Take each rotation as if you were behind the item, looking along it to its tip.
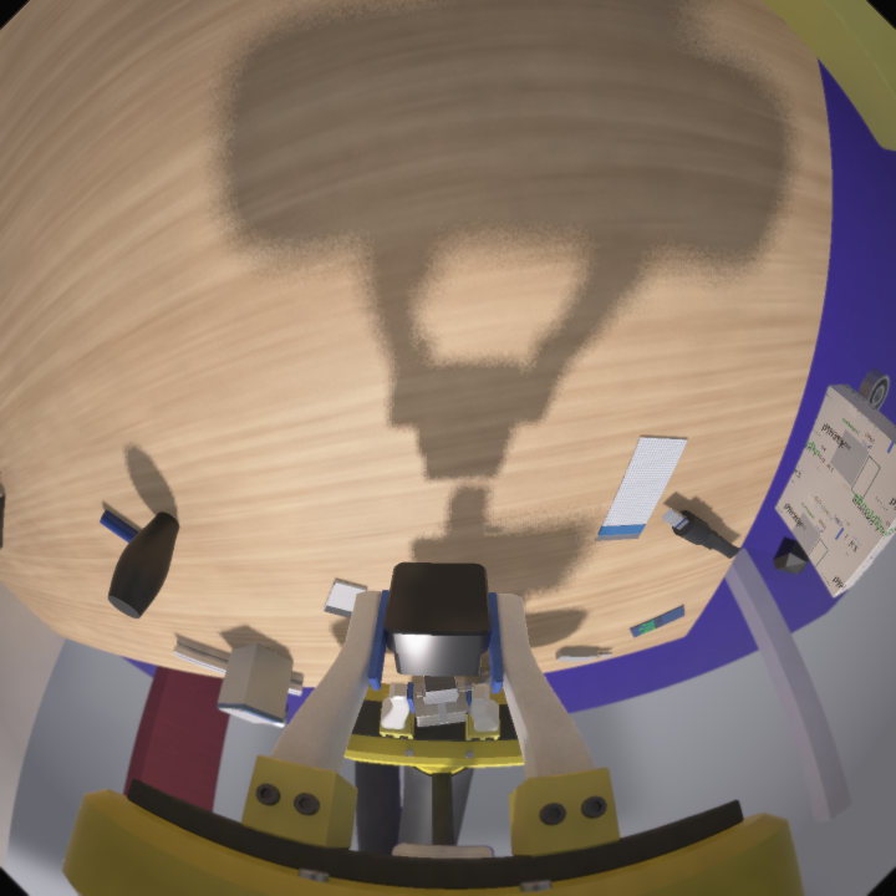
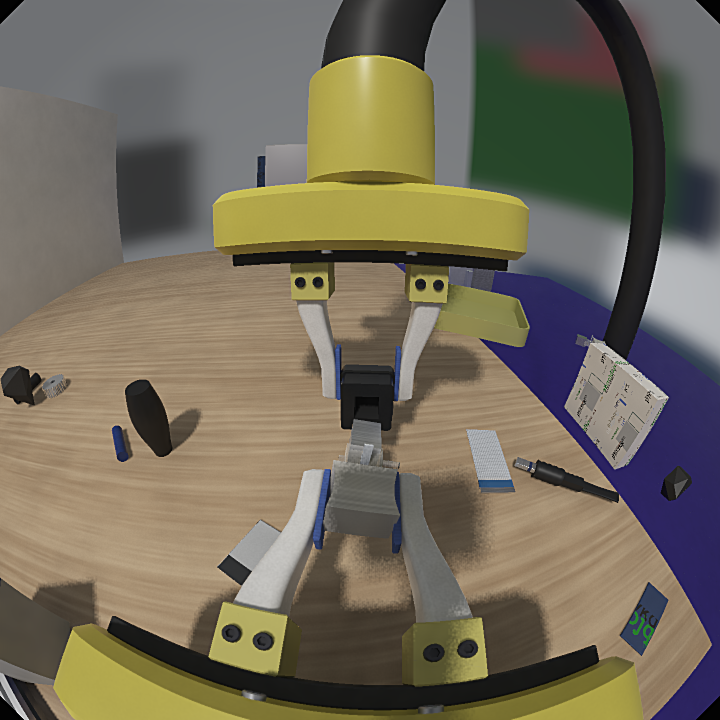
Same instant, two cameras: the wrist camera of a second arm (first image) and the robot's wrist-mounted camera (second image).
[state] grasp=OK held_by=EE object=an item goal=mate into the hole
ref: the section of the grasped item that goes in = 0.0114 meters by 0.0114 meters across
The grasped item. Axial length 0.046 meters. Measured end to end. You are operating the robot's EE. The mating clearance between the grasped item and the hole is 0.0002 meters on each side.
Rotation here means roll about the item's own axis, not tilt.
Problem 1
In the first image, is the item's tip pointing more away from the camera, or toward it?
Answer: toward

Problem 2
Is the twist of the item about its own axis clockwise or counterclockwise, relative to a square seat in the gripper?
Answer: clockwise

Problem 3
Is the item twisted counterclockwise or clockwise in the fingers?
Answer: clockwise
